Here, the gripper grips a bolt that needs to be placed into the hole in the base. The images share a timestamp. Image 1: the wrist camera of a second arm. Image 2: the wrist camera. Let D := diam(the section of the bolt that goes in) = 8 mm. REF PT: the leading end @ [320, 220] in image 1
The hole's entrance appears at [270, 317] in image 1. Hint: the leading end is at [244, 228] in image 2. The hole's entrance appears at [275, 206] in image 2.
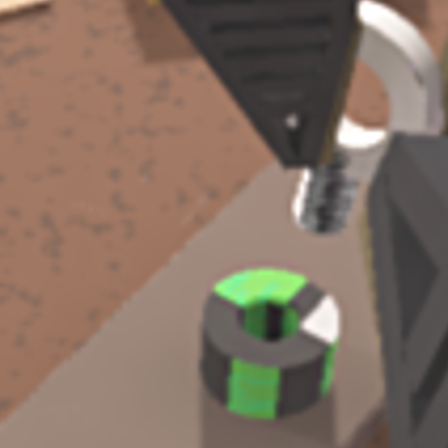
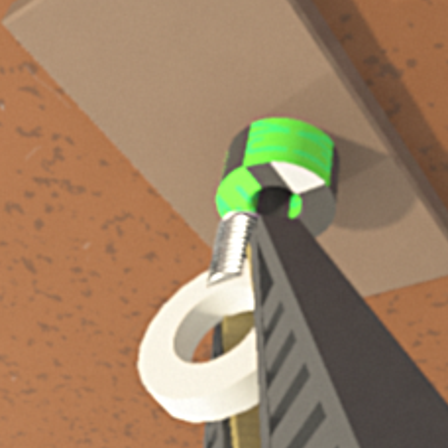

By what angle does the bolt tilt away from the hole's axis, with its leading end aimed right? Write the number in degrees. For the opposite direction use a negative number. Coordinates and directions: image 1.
-7

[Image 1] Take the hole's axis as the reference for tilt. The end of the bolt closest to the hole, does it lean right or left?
It leans left.

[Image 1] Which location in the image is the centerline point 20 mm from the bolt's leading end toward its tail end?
[352, 109]

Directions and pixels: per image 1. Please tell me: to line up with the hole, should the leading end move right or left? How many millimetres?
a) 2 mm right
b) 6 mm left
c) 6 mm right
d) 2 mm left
b

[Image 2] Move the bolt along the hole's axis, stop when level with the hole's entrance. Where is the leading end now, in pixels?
[255, 168]

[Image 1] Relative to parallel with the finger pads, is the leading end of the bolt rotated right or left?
left

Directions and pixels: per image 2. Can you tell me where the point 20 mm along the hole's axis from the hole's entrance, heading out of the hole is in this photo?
[261, 296]

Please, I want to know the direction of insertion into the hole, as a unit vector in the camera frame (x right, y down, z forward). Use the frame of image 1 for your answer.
[0.01, 0.67, 0.74]

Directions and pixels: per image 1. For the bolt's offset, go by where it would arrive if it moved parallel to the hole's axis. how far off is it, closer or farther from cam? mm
farther, 7 mm

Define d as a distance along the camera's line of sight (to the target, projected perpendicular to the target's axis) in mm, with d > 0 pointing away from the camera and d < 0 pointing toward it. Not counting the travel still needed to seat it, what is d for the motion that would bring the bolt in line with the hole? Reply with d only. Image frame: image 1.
-7

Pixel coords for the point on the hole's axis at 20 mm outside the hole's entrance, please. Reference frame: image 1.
[280, 217]

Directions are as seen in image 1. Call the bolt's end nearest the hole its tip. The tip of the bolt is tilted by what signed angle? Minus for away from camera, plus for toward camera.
+3°

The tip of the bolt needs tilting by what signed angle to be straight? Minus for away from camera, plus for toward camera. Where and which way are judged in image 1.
-3°

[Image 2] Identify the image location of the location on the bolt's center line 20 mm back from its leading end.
[227, 321]

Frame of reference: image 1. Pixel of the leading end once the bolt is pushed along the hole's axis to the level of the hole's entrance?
[312, 288]
